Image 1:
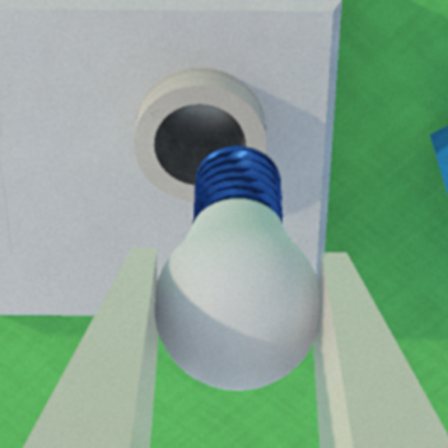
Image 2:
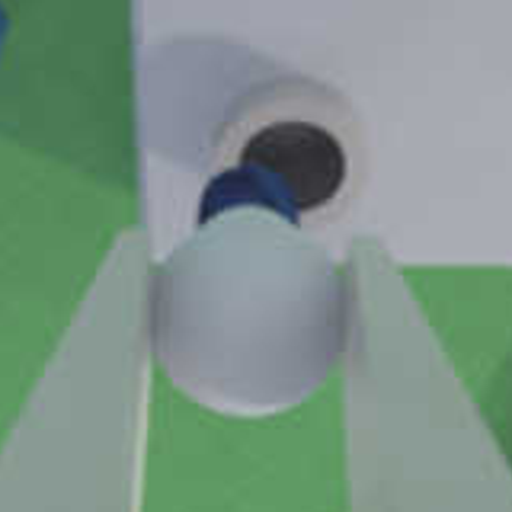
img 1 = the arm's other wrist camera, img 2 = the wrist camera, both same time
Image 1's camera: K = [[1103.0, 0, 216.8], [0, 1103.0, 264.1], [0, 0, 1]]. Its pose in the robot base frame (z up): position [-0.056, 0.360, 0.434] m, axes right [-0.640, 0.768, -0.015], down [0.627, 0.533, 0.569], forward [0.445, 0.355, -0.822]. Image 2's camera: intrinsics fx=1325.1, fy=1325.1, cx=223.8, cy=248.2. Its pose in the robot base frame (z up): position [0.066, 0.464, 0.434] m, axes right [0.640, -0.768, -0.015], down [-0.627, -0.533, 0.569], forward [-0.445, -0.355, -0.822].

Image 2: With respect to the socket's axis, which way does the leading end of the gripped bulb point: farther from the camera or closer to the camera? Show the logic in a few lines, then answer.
If it were straight, the gripped bulb would be seen about 33° from end-on
It's seen about 25° from end-on
Its back end leans 33 - 25 = 8° closer to the camera, so its leading end points farther from the camera
Final answer: farther
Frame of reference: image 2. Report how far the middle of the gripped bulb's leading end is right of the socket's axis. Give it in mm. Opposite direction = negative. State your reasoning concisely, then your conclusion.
Leading end at (247, 208), socket at (291, 168)
Gap along the axis ≈ 9.3 mm
Pushed straight in, it lands at (247, 167)
Its miss has a component of 44.2 px left
Scale that way ≈ 8.12 px/mm
Offset = 44.2 / 8.12 = 5.4 mm
Final answer: -5.4
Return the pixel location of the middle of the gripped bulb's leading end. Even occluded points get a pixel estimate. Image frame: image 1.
(238, 178)
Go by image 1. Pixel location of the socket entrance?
(200, 145)
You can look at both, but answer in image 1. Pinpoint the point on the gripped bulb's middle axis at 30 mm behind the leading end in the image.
(237, 336)
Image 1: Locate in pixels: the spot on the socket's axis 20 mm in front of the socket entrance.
(195, 220)
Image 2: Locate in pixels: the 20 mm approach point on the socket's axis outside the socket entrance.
(296, 261)
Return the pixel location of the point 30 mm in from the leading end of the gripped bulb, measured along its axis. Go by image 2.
(248, 341)
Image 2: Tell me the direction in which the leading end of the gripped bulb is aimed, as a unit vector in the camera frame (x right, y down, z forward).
[0.01, -0.46, 0.89]
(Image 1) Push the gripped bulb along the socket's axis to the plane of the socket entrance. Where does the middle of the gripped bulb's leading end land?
(237, 146)
